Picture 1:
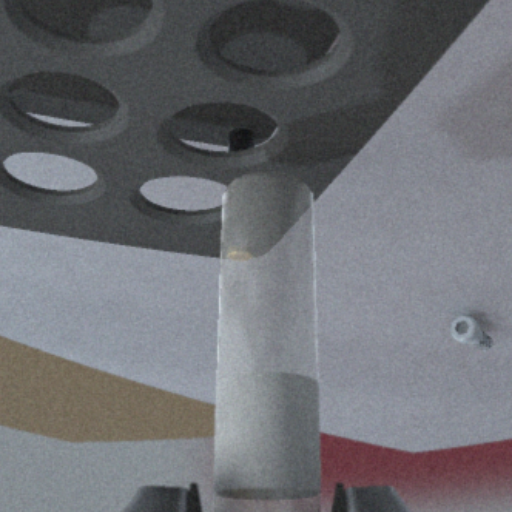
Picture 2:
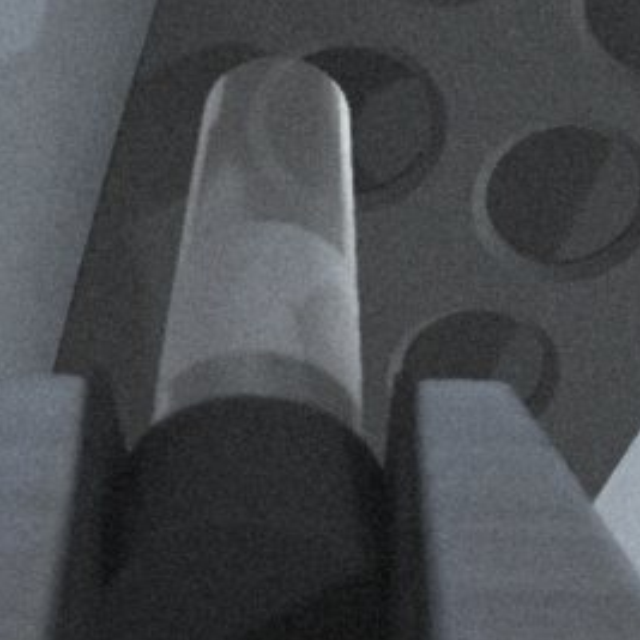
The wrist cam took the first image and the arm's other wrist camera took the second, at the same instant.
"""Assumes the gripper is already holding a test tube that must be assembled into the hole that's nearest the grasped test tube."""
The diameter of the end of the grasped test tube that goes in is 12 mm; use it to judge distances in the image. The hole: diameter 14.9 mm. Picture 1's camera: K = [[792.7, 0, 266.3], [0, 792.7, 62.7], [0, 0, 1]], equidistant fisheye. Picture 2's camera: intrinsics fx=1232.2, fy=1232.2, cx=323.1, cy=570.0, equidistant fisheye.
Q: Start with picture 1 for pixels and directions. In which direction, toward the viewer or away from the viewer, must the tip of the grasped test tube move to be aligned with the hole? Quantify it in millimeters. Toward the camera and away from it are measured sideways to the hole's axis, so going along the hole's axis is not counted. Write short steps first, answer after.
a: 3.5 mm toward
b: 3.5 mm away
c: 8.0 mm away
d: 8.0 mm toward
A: Picture 1: leading end at (268, 192), hole at (222, 137)
Picture 2: leading end at (276, 116), hole at (347, 127)
Let g be the gap along the axis, d the offset away from picture 1's camera, and s the offset to the right in picture 1
s ≈ 6.1 mm
In picture 1 it looks 7.0 mm out along the axis: 0.87 g + 0.49 d - 0.02 s = 7.0
In picture 2 it looks -1.2 mm out along the axis: 0.41 g - 0.91 d - 0.09 s = -1.2
Solving: g = 6.2 mm, d = 3.5 mm
Final answer: a

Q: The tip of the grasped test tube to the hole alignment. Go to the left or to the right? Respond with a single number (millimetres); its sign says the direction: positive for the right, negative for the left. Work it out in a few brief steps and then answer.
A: Leading end at (268, 192), hole at (222, 137)
Gap along the axis ≈ 6.2 mm
Pushed straight in, it lands at (268, 151)
Its miss has a component of 45.6 px to the right
Scale that way ≈ 7.43 px/mm
Offset = 45.6 / 7.43 = 6.1 mm
Final answer: -6.1

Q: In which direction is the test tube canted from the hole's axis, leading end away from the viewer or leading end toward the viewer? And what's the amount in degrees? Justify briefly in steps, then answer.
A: Leading end at (268, 192)
30 mm back along its center line: (267, 414)
If it were straight, that would be at (268, 417)
The difference has a component of 2.3 px toward the viewer
At about 1.4 px/mm, that's 2.3 / 1.4 = 1.6 mm
Its tail end leans asin(1.6 / 30) = 3° that way, so its leading end points away from the viewer
Final answer: 3° away
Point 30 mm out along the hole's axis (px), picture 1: (216, 359)
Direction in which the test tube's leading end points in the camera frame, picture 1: [0.00, -0.79, 0.62]
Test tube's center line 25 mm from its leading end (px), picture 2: (265, 287)
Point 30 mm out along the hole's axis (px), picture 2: (354, 308)
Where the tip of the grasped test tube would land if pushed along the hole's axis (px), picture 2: (279, 87)
